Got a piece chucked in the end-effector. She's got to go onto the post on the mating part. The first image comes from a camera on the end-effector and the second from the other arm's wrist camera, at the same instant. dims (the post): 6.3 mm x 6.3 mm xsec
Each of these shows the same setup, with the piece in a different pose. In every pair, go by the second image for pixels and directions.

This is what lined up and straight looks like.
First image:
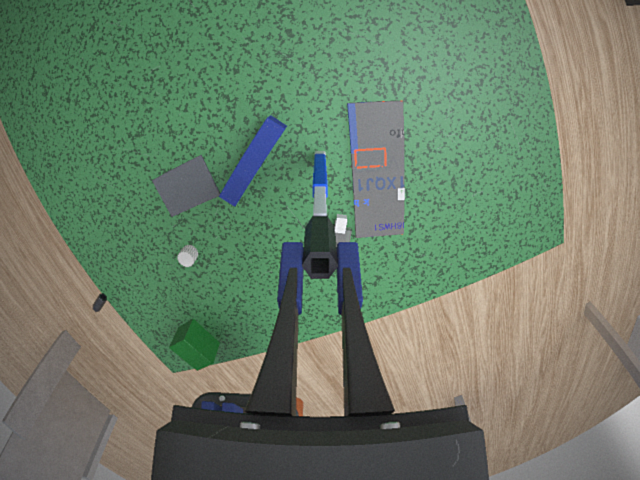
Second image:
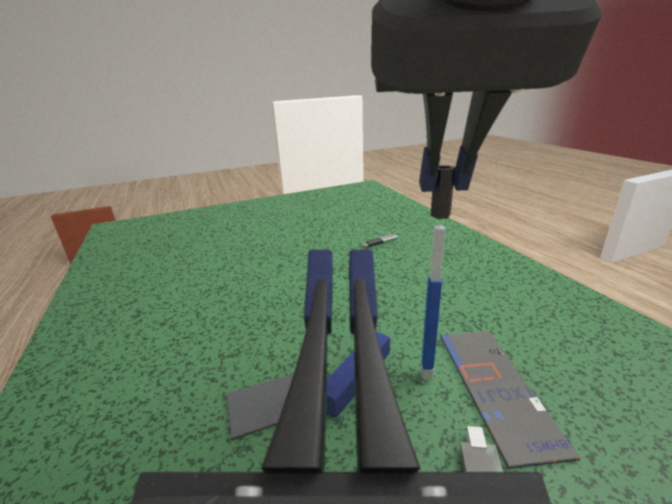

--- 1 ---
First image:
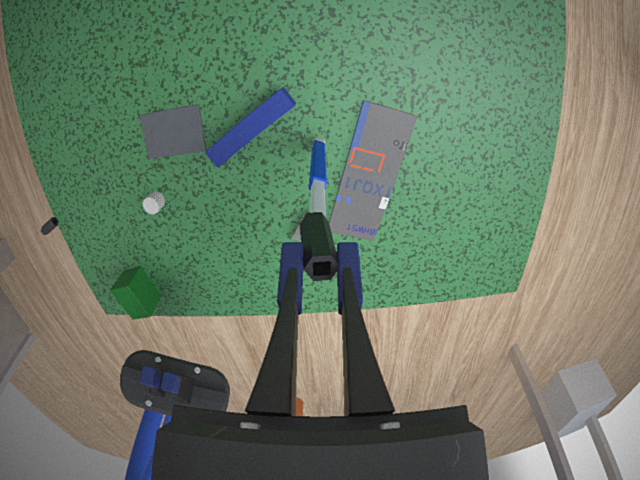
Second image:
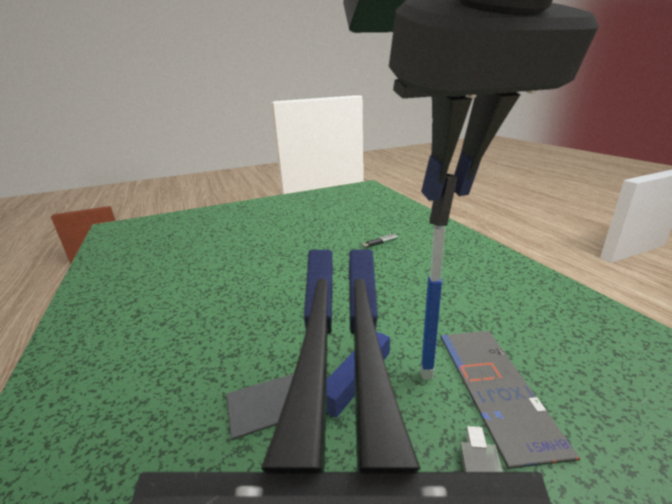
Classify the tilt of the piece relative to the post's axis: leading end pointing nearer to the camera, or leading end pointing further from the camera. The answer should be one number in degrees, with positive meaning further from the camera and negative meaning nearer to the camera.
-2.0

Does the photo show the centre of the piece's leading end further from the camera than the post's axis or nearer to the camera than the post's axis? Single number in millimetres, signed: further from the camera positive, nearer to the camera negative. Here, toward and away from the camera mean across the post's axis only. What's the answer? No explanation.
-0.6
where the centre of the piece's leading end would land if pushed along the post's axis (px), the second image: (437, 227)
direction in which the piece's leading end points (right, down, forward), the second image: [-0.07, 0.90, 0.43]

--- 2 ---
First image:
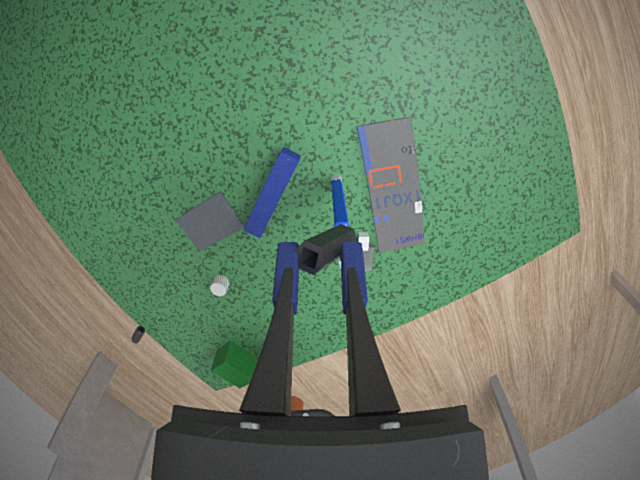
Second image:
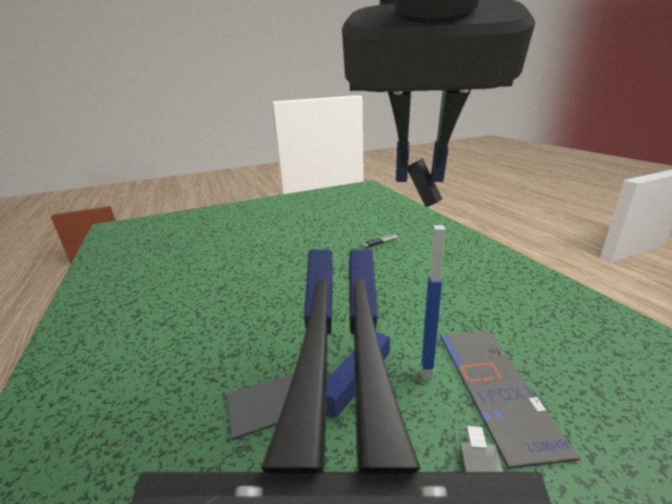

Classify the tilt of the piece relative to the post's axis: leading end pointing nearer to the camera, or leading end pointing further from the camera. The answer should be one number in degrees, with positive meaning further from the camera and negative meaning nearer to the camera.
-10.5

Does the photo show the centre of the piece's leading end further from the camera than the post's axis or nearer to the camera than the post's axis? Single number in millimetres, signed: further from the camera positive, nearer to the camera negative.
+21.0
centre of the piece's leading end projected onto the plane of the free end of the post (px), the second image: (433, 215)
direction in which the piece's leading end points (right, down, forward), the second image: [0.47, 0.88, 0.12]

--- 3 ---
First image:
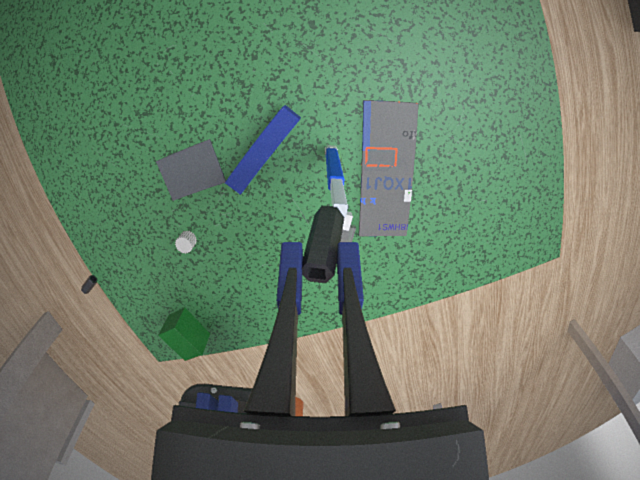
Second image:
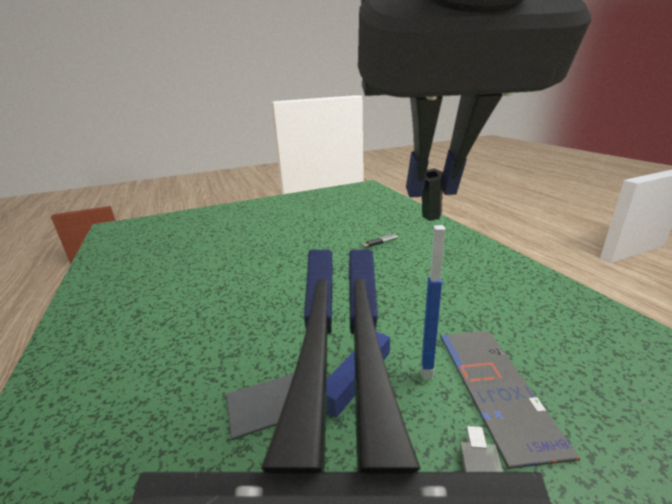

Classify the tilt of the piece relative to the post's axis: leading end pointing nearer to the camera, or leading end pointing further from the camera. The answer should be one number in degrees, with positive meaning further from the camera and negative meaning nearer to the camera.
+21.0
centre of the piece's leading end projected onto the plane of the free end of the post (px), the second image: (431, 227)
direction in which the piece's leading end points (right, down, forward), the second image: [0.18, 0.69, 0.70]
